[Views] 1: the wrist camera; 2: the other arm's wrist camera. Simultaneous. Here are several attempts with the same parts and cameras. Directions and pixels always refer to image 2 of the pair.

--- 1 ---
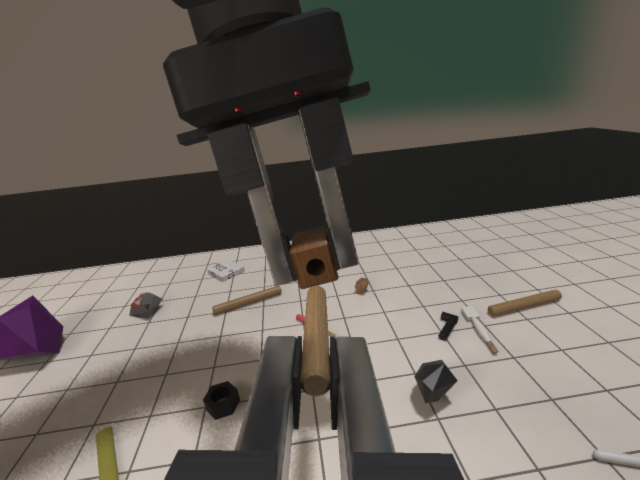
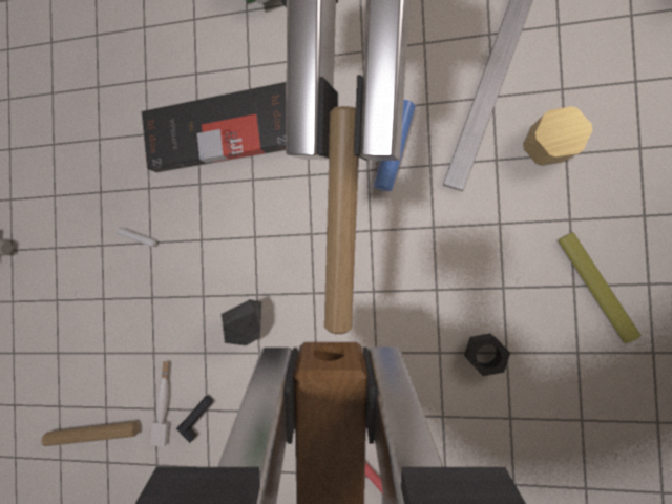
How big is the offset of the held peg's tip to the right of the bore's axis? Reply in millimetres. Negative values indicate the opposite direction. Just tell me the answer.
4
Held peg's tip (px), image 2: (337, 330)
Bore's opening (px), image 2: (328, 353)
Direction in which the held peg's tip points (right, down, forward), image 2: [-0.03, 0.98, 0.18]

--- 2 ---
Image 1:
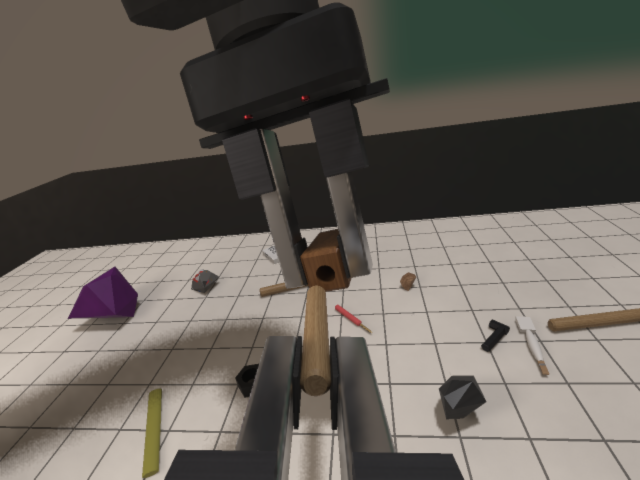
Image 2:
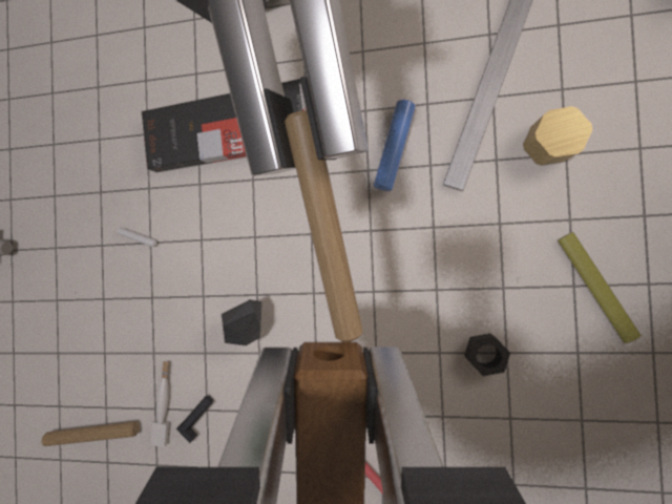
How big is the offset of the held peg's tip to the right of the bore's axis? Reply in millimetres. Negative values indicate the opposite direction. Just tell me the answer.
8
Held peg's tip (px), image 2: (349, 337)
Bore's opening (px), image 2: (328, 353)
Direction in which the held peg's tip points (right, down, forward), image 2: [0.22, 0.96, 0.19]

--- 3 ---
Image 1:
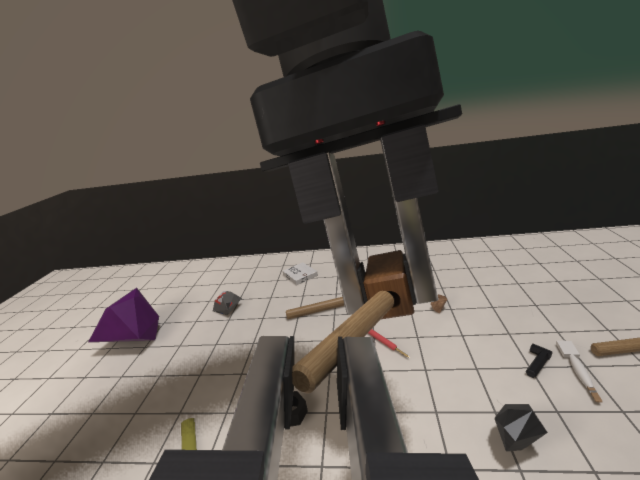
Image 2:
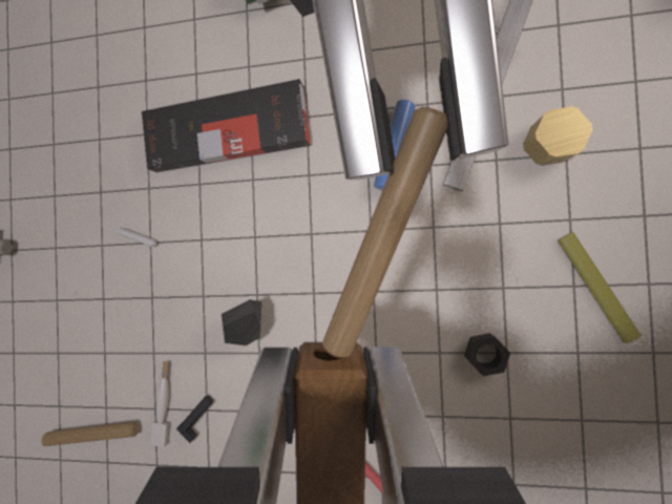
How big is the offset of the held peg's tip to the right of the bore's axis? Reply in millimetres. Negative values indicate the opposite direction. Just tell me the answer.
3
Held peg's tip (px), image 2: (335, 350)
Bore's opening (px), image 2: (328, 353)
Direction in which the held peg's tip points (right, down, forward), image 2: [-0.34, 0.90, 0.26]
